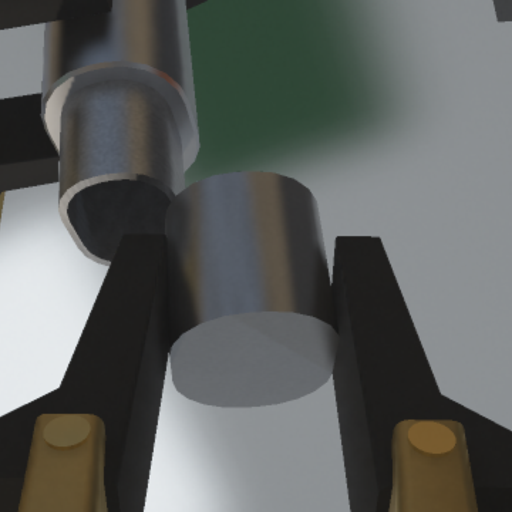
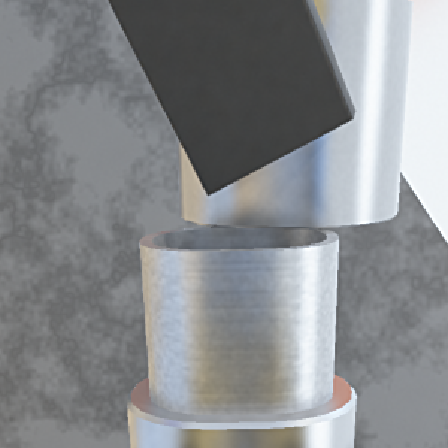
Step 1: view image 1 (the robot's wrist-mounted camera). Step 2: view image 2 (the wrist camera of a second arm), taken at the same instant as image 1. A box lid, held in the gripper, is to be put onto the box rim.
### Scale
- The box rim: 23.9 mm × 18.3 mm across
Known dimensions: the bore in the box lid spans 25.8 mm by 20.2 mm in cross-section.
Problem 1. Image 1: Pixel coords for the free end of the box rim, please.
(126, 224)
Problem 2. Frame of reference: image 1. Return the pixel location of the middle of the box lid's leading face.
(241, 232)
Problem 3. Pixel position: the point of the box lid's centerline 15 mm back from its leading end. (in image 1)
(248, 311)
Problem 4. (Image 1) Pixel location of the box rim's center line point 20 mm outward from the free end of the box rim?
(129, 335)
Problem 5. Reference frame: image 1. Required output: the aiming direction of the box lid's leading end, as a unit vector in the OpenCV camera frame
[-0.07, -0.85, 0.51]
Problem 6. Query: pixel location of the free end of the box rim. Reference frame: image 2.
(239, 237)
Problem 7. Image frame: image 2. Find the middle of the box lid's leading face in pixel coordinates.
(287, 213)
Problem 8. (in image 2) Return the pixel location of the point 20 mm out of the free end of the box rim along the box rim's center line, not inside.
(236, 45)
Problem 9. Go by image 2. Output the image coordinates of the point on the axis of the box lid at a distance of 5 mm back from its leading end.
(288, 174)
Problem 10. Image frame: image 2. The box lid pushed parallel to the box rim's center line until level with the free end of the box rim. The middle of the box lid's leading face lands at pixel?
(287, 217)
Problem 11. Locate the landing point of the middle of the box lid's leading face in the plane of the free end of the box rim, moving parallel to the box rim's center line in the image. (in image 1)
(240, 229)
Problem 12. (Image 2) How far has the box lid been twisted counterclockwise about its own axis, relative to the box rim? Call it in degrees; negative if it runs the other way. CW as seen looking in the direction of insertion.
-11
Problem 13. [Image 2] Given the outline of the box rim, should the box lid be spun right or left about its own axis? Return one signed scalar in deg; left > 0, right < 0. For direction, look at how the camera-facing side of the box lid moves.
-11
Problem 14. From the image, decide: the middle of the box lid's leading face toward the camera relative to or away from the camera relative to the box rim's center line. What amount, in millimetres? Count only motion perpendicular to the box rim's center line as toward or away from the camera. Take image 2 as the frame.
17.3 mm away
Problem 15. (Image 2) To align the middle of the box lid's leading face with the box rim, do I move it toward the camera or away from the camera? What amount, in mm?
17.3 mm toward
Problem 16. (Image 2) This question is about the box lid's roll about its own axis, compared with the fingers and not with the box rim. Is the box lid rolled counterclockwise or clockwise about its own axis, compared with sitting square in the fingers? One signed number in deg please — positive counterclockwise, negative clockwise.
-1
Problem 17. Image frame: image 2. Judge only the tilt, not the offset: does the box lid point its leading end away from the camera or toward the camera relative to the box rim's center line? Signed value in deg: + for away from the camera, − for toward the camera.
1
